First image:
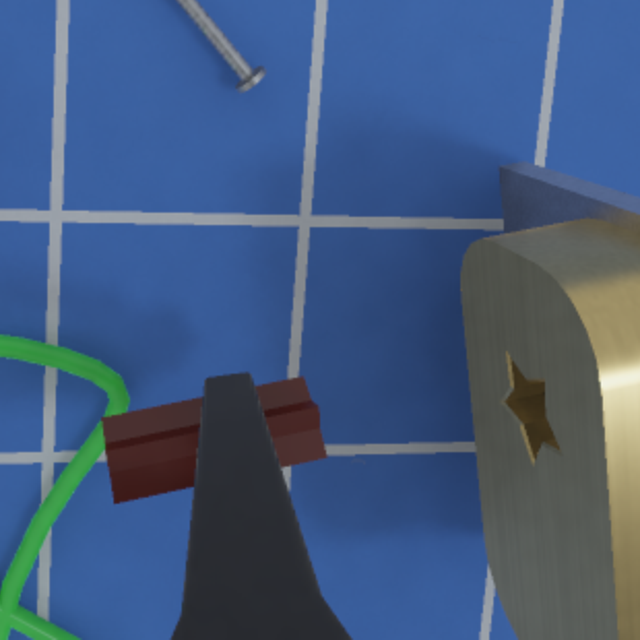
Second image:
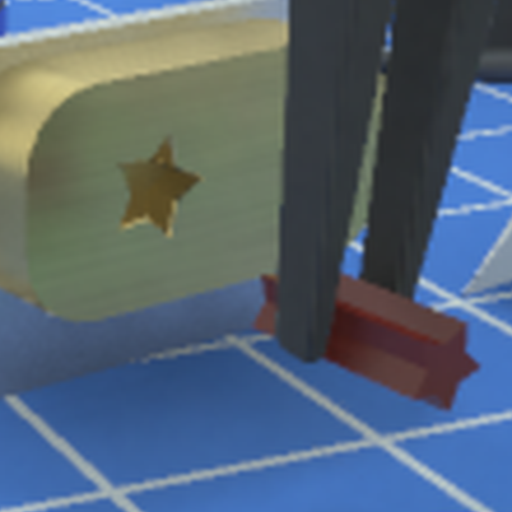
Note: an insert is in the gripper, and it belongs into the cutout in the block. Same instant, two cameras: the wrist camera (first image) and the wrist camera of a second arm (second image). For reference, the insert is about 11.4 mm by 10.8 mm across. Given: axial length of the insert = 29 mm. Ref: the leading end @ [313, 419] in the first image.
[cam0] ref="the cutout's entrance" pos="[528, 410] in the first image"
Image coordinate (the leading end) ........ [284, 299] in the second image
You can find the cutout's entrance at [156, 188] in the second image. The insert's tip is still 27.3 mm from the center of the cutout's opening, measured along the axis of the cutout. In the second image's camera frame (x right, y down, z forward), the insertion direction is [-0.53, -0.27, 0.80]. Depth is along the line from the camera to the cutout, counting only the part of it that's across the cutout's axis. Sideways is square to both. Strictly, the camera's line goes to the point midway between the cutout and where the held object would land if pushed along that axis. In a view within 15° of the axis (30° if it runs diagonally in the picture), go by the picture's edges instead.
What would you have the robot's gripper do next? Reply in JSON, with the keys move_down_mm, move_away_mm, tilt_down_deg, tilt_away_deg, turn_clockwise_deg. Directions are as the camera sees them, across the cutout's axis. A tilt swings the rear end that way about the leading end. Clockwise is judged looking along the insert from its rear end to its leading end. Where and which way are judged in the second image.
{"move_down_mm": -7.4, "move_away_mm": -3.2, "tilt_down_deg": 0, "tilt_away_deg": 0, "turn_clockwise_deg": -10}
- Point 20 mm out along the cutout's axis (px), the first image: [385, 441]
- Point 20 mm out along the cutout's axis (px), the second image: [252, 224]
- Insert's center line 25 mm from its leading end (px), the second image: [424, 359]
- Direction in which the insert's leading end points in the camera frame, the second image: [-0.53, -0.28, 0.80]
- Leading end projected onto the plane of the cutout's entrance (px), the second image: [152, 244]
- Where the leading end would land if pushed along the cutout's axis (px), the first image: [497, 380]
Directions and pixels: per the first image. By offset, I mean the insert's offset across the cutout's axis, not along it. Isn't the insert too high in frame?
Yes
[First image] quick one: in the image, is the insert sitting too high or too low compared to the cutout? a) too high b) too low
a
